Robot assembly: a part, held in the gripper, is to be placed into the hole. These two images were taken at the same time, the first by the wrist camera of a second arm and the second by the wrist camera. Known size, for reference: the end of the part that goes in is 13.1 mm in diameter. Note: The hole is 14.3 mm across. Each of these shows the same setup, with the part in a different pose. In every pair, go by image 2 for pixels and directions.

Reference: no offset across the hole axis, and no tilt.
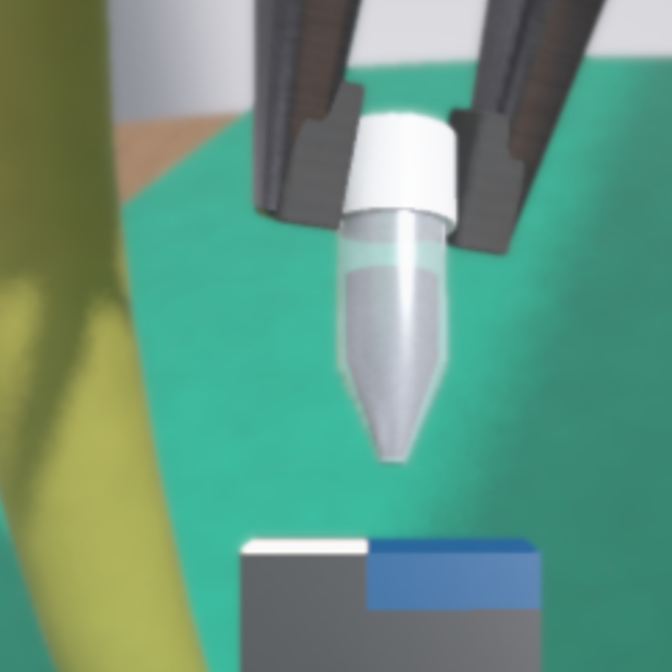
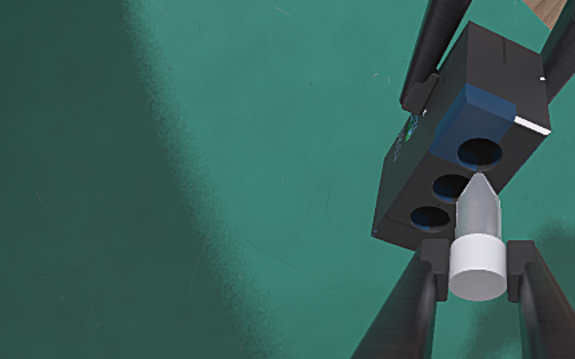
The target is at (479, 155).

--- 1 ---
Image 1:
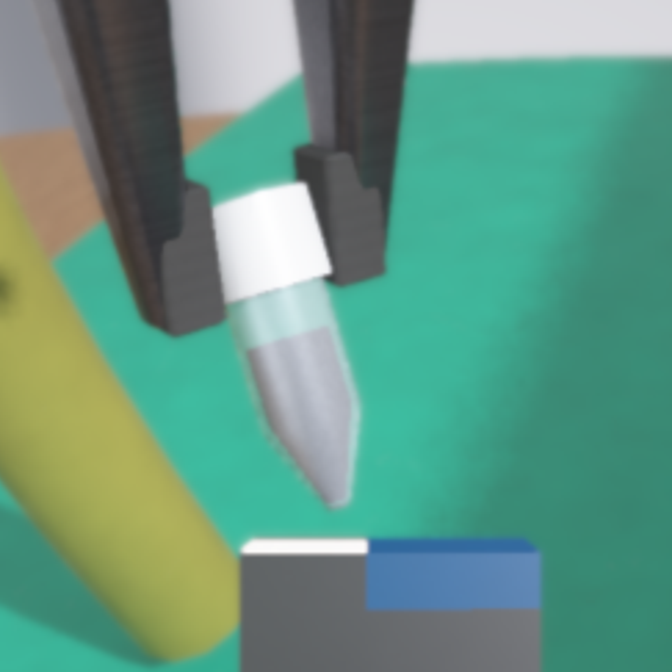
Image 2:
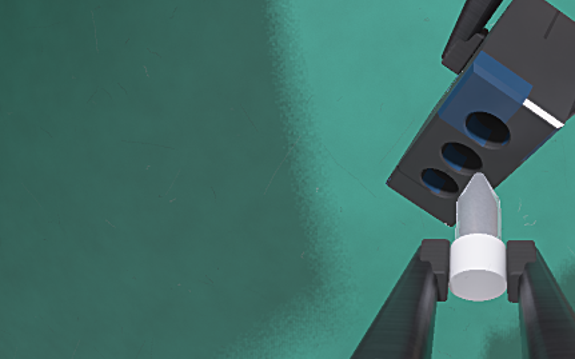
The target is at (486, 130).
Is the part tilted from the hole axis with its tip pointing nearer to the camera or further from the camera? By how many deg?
Further, 11 degrees
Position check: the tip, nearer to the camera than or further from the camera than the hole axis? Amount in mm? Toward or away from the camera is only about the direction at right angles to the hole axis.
Further, 15.1 mm
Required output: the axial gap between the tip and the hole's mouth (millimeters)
5.3 mm

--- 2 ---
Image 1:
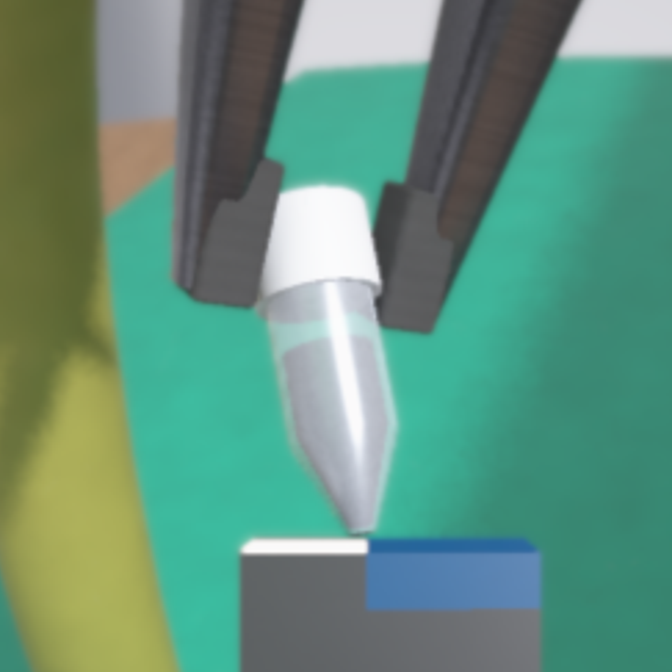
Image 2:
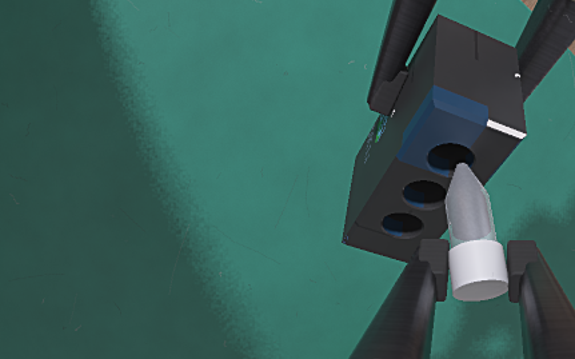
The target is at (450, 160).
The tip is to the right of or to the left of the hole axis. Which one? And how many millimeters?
Right, 3.5 mm
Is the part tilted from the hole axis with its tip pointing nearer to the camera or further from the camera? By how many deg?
Nearer, 9 degrees
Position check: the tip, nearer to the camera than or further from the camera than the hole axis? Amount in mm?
Further, 1.1 mm
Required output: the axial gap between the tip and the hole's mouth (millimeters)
1.1 mm

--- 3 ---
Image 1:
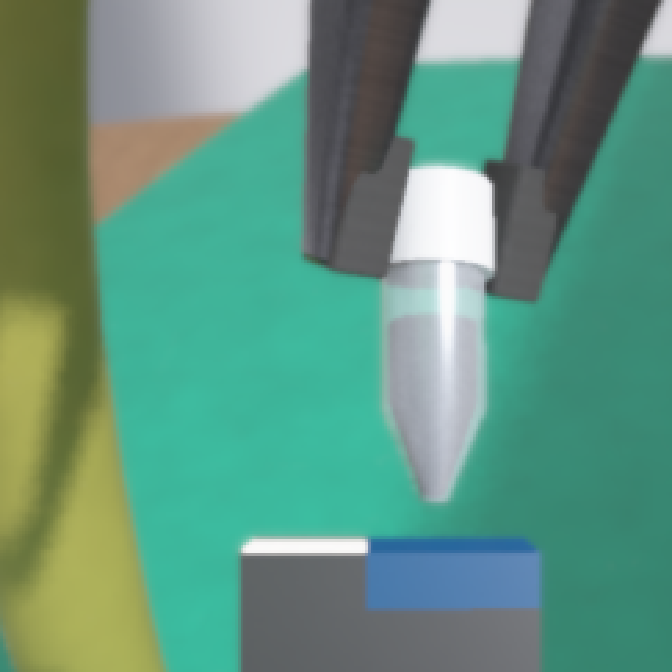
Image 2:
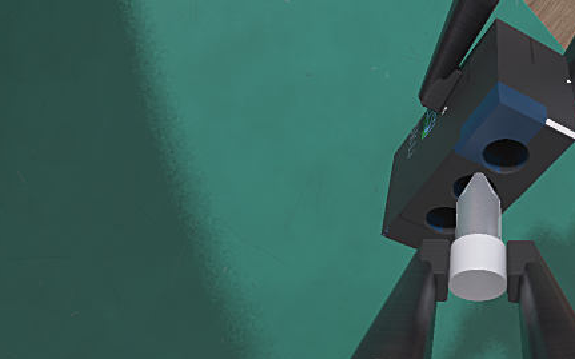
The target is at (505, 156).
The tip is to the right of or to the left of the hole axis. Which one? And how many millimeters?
Left, 8.4 mm
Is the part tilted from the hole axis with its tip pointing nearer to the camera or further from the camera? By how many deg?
0 degrees
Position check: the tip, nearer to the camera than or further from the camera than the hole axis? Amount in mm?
Further, 3.2 mm
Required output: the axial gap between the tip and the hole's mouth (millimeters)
5.3 mm

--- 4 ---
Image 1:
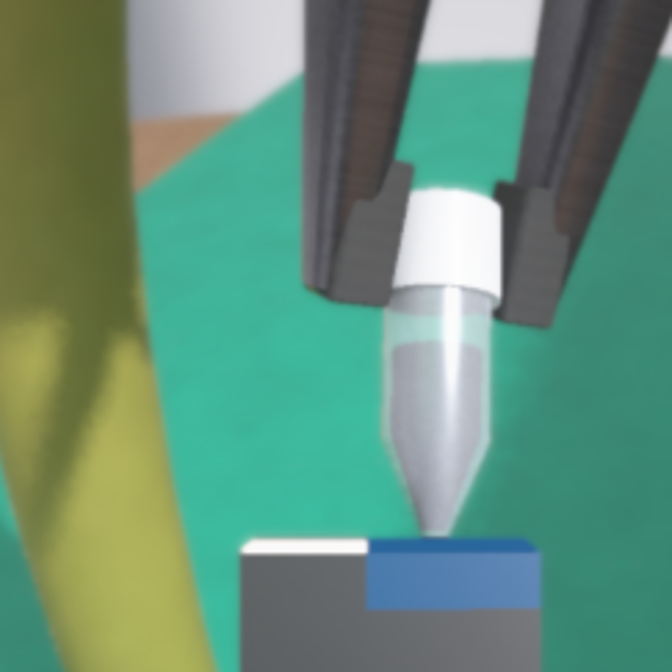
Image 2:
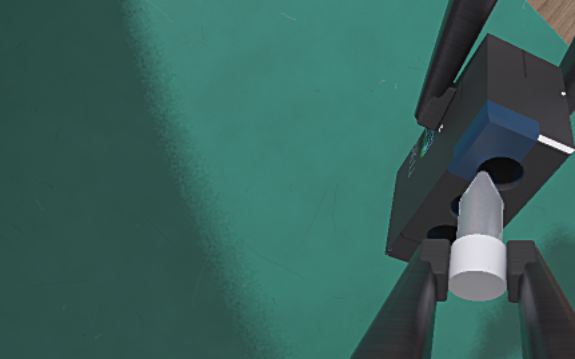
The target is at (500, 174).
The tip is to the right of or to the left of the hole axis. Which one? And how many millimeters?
Left, 5.4 mm
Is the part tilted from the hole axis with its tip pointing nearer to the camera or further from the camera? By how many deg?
Nearer, 1 degree
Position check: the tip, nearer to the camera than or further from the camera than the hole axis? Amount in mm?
Nearer, 0.7 mm
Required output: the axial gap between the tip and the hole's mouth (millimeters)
0.8 mm
